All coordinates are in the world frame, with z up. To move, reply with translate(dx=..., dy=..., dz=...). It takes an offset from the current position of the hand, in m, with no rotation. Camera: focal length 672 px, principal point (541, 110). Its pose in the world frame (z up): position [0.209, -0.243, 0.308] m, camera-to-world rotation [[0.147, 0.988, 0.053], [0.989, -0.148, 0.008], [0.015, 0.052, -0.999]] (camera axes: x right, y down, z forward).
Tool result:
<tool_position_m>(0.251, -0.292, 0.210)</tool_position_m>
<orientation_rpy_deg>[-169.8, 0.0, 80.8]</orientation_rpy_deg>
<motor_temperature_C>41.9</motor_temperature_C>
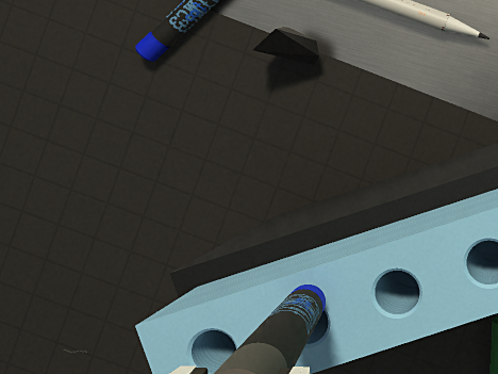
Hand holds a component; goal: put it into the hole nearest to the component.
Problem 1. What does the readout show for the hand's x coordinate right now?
0.251
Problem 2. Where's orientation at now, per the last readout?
[-169.8, 0.0, 80.8]
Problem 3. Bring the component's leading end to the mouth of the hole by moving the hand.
translate(dx=0.006, dy=-0.002, dz=-0.001)
